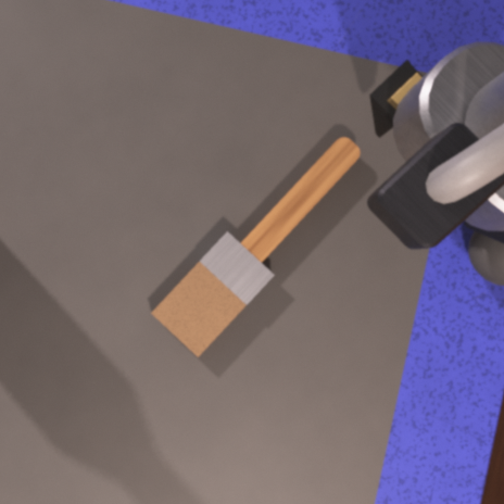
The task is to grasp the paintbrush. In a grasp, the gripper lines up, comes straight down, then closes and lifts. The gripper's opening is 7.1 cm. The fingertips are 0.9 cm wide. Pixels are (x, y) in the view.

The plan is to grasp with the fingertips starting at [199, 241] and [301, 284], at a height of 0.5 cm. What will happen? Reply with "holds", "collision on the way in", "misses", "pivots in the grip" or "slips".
holds
